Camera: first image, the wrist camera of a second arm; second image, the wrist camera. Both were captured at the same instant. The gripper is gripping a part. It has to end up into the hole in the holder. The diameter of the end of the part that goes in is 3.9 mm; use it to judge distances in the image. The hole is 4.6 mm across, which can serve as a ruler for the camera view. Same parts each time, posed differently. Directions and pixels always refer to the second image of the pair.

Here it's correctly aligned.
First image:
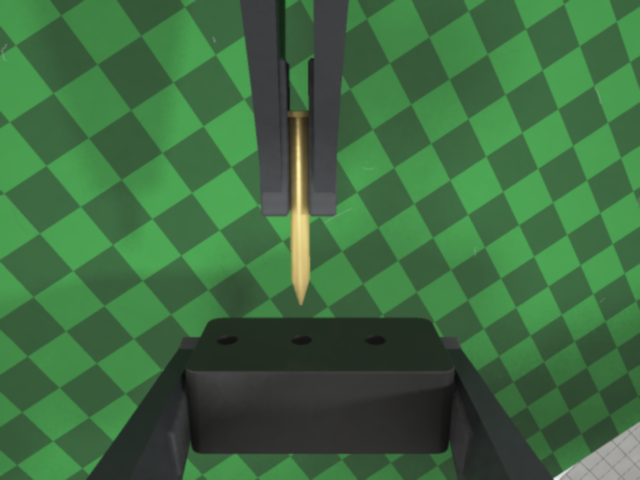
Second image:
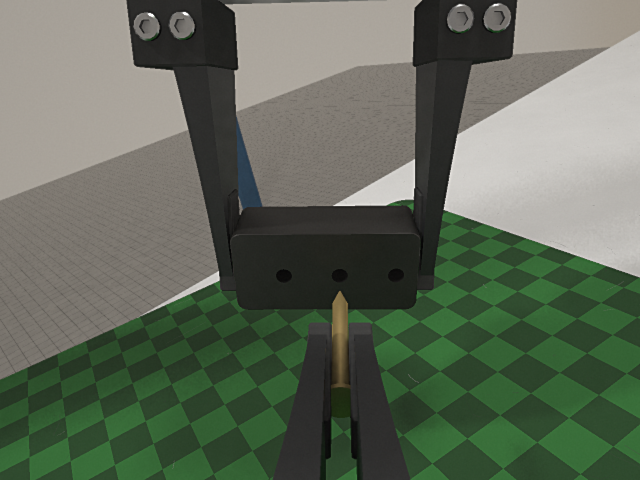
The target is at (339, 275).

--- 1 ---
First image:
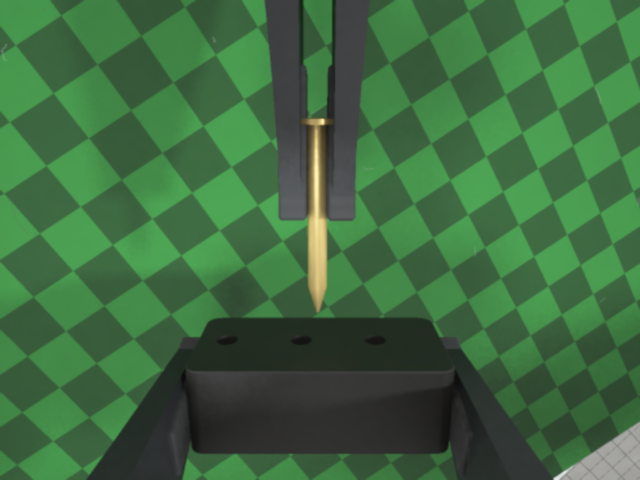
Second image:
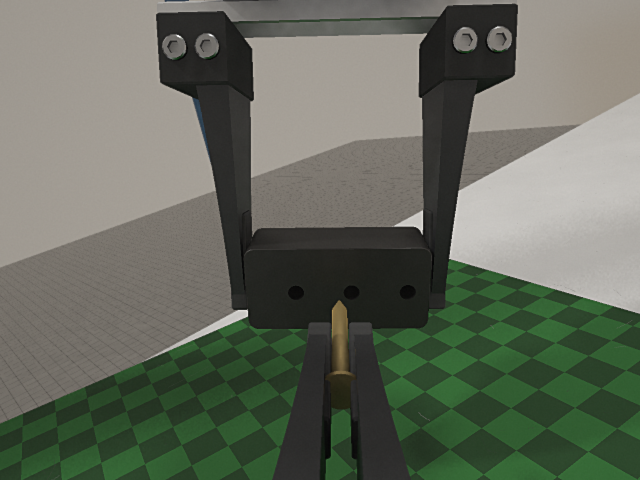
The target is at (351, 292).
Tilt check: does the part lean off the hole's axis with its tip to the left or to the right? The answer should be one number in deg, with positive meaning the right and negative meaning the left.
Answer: -0.2

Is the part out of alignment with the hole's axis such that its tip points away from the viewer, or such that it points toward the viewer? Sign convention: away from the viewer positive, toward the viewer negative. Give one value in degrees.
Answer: +0.3

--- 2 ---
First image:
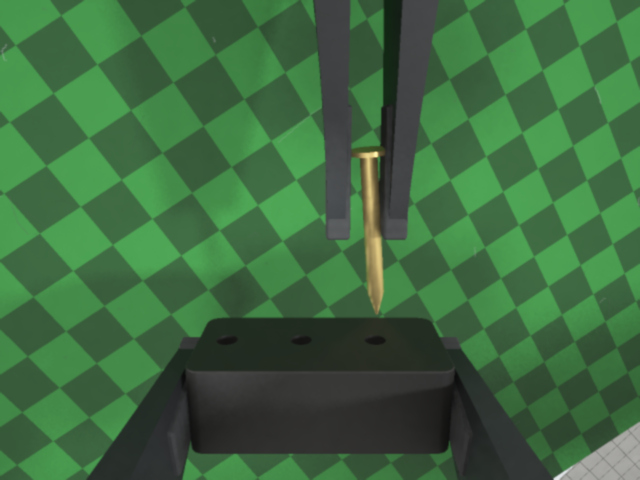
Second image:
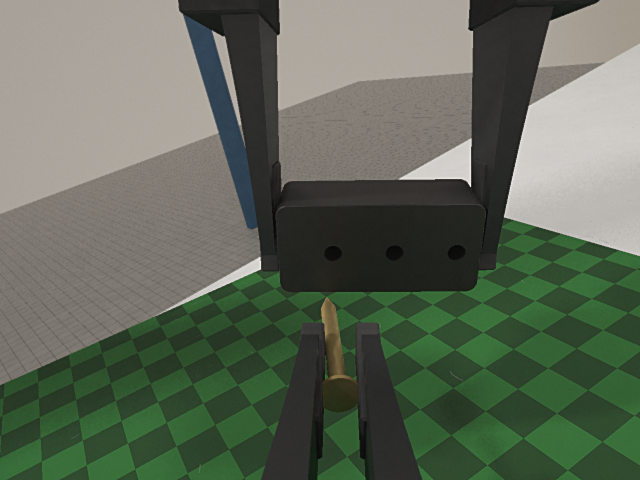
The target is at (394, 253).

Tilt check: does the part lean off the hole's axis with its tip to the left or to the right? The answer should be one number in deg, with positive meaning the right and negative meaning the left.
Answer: -5.0

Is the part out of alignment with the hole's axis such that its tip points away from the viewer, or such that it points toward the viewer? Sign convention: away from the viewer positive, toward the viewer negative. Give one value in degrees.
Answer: +3.5

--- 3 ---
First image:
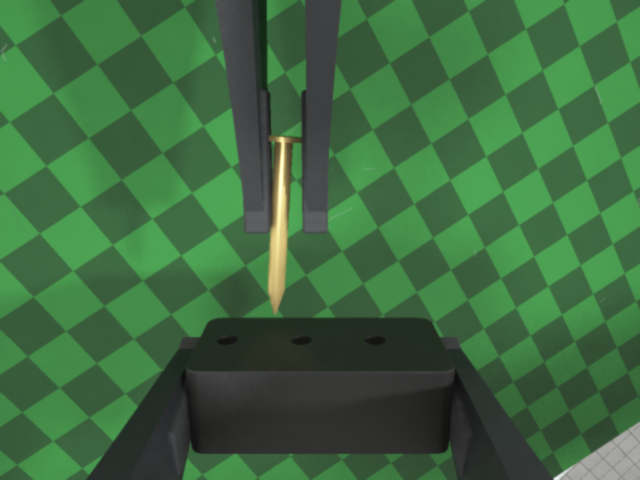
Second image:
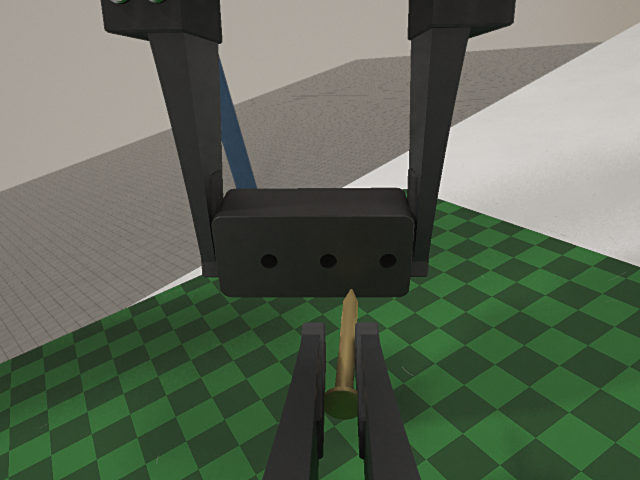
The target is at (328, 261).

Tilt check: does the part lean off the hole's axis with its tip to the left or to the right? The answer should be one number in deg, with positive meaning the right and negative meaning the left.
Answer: +4.0

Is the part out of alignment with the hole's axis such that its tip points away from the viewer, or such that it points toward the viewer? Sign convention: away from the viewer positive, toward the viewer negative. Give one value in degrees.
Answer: -1.6

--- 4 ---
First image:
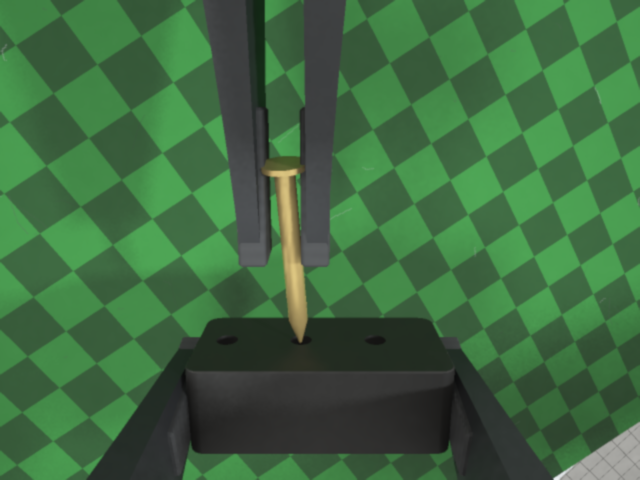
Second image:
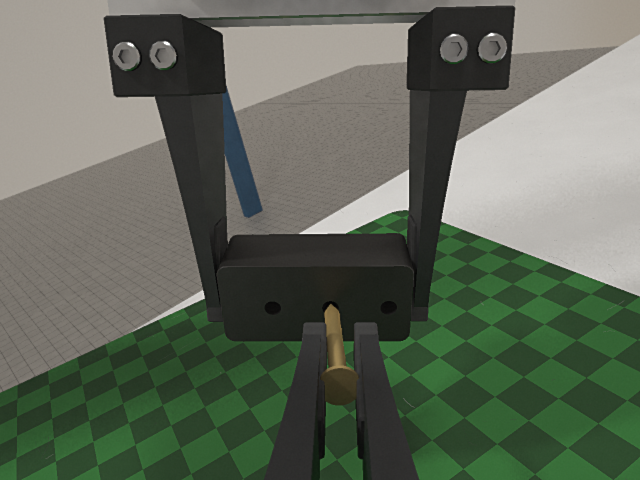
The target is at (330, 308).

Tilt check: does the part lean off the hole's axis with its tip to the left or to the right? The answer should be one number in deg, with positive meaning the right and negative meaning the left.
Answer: -2.9

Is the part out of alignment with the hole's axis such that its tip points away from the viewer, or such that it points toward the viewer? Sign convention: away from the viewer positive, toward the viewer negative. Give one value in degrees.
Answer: +11.6
